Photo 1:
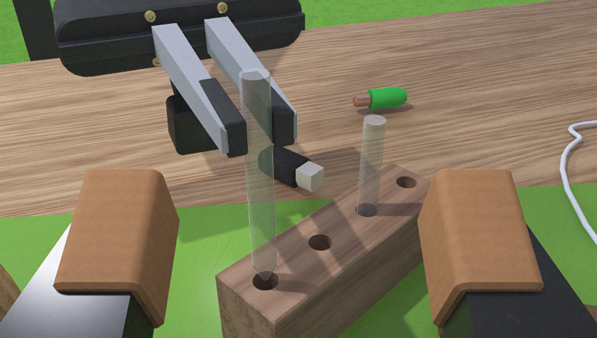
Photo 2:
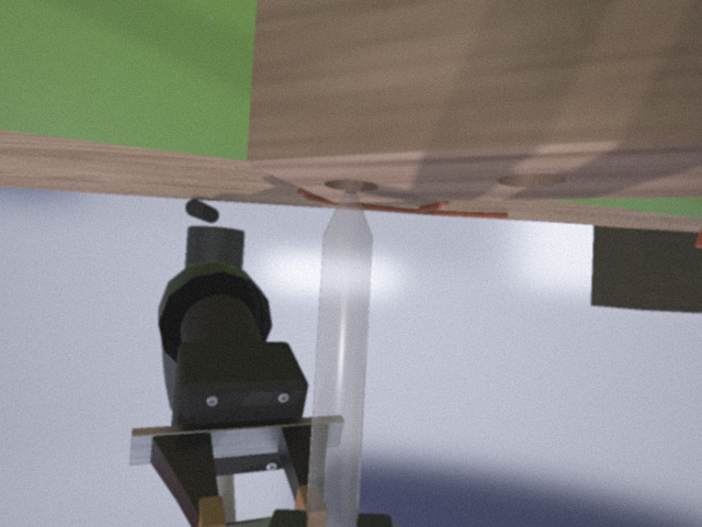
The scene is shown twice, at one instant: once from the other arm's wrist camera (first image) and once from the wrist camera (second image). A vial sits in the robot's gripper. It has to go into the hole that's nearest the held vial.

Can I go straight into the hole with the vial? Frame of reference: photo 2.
Yes. It's lined up and straight, so guide it straight in.
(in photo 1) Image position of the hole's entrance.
(265, 280)
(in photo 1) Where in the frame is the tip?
(265, 278)
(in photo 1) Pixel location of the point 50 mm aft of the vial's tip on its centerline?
(259, 176)
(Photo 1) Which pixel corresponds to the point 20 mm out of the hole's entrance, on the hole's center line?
(263, 243)
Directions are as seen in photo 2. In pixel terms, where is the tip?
(350, 192)
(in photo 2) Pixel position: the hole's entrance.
(351, 185)
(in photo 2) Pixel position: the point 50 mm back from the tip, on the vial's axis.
(335, 452)
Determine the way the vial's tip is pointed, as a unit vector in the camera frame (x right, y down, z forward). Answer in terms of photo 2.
[0.06, -1.00, 0.04]
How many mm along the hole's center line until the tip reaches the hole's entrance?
1.3 mm
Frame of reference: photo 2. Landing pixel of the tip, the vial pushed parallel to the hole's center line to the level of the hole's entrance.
(350, 185)
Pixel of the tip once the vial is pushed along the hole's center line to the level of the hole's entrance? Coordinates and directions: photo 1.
(265, 280)
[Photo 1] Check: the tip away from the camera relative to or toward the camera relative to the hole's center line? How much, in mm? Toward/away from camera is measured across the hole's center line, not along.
Toward, 0.1 mm
